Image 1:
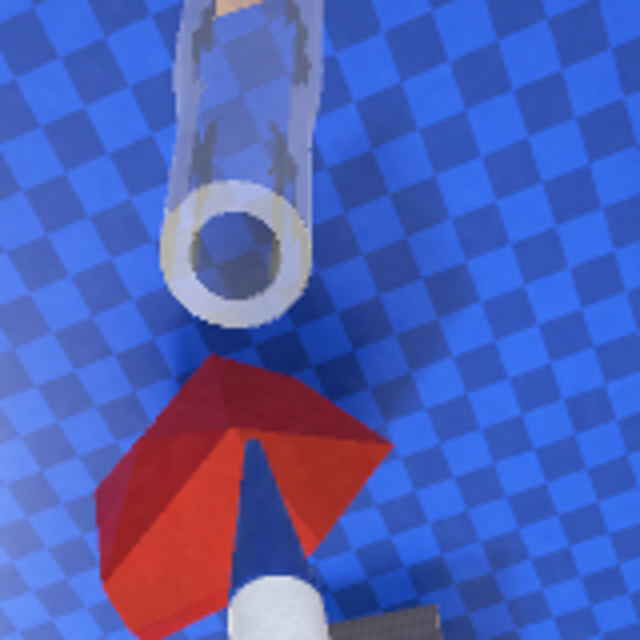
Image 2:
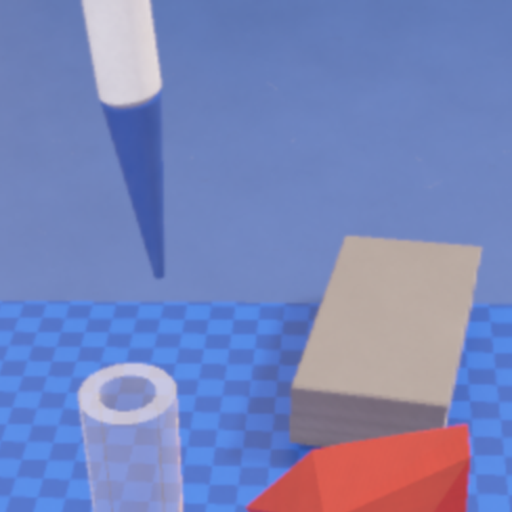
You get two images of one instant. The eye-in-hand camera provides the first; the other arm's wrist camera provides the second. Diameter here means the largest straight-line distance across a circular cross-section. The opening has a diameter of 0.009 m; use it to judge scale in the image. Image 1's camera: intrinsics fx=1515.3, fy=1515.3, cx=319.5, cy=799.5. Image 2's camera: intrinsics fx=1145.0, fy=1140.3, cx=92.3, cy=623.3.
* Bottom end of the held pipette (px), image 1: [253, 445]
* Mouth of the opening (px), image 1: [235, 256]
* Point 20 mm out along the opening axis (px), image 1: [228, 357]
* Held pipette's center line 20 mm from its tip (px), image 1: [268, 562]
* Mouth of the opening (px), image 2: [127, 393]
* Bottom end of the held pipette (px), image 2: [159, 276]
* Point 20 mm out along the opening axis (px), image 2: [116, 276]
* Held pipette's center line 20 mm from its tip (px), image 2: [139, 147]
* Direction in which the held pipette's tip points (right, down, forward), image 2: [0.18, 0.68, 0.71]
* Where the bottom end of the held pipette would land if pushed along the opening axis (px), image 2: [163, 341]
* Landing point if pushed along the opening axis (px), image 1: [255, 385]
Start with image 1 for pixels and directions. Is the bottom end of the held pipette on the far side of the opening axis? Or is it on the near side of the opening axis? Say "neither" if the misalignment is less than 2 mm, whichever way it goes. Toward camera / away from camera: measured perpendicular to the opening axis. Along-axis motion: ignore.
Far side
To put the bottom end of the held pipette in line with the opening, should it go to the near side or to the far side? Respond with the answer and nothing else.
Near side
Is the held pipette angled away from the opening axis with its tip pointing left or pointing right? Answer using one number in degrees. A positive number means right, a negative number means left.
-5
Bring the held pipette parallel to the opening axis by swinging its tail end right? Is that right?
No
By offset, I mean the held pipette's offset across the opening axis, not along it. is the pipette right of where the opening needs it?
yes
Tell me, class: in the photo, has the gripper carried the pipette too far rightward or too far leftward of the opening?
It has carried it too far rightward.
